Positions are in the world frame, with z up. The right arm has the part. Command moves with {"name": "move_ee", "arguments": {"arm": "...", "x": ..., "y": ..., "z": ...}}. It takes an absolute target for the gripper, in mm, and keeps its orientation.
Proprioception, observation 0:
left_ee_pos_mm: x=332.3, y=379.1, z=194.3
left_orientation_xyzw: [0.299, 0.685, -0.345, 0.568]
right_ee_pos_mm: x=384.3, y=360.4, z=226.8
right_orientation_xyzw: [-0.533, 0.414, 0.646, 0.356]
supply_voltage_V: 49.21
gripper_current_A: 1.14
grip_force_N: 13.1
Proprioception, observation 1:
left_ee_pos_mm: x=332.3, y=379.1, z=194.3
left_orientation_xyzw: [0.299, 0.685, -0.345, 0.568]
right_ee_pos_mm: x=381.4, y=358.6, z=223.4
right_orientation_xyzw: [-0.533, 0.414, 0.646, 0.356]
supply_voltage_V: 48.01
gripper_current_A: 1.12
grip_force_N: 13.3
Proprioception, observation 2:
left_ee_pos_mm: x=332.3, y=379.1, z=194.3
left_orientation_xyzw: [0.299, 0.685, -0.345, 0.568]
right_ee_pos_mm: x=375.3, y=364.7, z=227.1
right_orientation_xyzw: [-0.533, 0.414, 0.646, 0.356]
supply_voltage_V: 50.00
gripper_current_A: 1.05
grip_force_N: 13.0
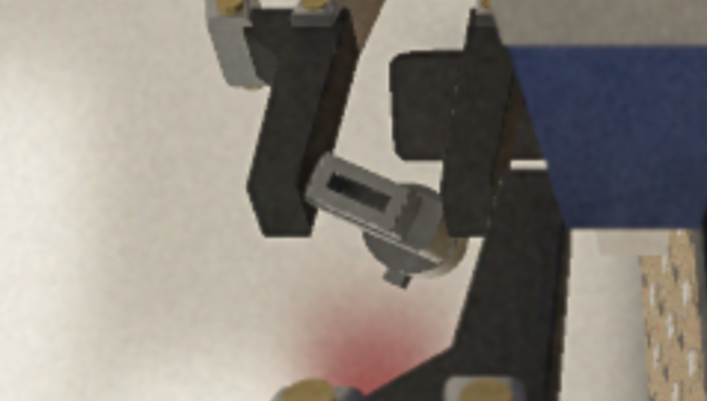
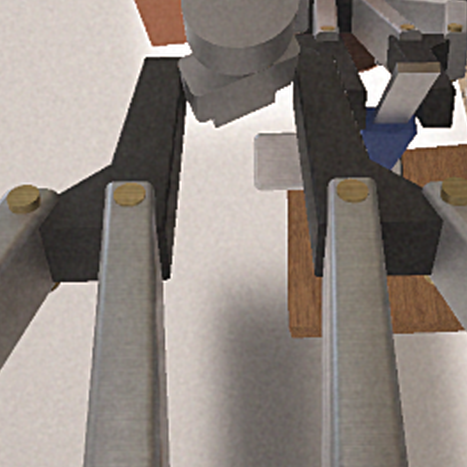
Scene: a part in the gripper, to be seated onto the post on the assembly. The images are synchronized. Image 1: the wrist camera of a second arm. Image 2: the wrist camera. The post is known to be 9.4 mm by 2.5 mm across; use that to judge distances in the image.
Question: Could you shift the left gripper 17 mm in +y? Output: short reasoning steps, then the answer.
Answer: Now at x=332.3, y=379.1, z=194.3
Move by x=0.0, y=17.0, z=0.0
x: 332.3 + 0.0 = 332.3
y: 379.1 + 17.0 = 396.1
z: 194.3 + 0.0 = 194.3
Final answer: {"name": "move_ee", "arguments": {"arm": "left", "x": 332.3, "y": 396.1, "z": 194.3}}
